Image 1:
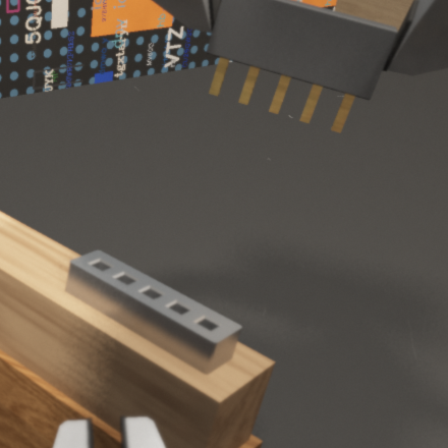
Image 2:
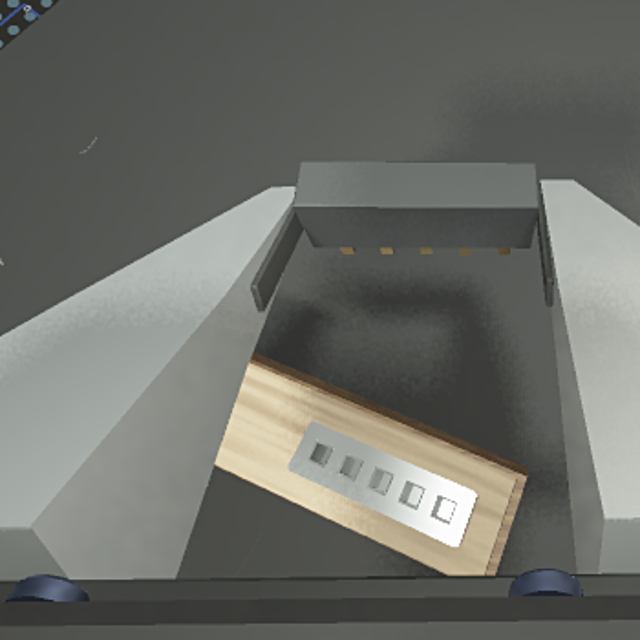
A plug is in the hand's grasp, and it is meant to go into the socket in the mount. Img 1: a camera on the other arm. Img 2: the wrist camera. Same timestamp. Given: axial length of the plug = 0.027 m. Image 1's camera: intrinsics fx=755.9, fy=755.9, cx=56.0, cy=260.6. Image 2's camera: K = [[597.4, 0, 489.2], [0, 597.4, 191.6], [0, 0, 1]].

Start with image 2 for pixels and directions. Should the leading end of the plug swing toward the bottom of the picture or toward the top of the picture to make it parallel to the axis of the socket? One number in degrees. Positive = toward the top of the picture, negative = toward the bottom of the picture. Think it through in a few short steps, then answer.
Leading end at (426, 249)
20 mm back along its center line: (420, 202)
If it were straight, that would be at (413, 204)
The difference has a component of 2.7 px toward the top of the picture
At about 4.95 px/mm, that's 2.7 / 4.95 = 0.5 mm
Its back end leans asin(0.5 / 20) = 1° that way, so its leading end points toward the bottom of the picture
Answer: 1
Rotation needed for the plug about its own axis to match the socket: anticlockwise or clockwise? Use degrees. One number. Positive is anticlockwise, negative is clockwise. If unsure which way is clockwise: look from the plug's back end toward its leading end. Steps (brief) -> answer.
Across its leading end, its midline runs from (343, 249) to (509, 249)
Matched to the socket, that would run from (353, 221) to (504, 278)
So it's rolled about 22° anticlockwise
Answer: -22
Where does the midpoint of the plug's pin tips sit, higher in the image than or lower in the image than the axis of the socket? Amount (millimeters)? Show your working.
Leading end at (426, 249), socket at (380, 481)
Gap along the axis ≈ 38.3 mm
Pushed straight in, it lands at (444, 306)
Its miss has a component of 173.5 px toward the top of the picture
Scale that way ≈ 4.17 px/mm
Offset = 173.5 / 4.17 = 41.6 mm
Answer: 41.6 mm higher
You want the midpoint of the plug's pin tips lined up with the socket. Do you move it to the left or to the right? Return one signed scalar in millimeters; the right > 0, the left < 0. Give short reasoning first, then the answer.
Leading end at (426, 249), socket at (380, 481)
Gap along the axis ≈ 38.3 mm
Pushed straight in, it lands at (444, 306)
Its miss has a component of 53.7 px to the right
Scale that way ≈ 4.01 px/mm
Offset = 53.7 / 4.01 = 13.4 mm
Answer: -13.4
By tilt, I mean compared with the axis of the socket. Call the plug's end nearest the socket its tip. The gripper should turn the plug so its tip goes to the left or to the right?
So the tip goes to the right.
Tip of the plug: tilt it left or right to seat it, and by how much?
Right by 4°
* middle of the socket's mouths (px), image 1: (151, 292)
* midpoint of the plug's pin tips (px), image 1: (273, 111)
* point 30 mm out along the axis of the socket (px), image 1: (179, 175)
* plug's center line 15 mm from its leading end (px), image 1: (294, 54)
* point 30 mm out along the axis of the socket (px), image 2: (350, 472)
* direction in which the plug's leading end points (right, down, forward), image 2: [-0.03, 0.50, 0.86]
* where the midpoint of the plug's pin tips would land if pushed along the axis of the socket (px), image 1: (236, 244)
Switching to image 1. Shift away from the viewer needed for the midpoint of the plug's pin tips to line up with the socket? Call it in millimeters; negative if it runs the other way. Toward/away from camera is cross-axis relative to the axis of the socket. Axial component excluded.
-40.0
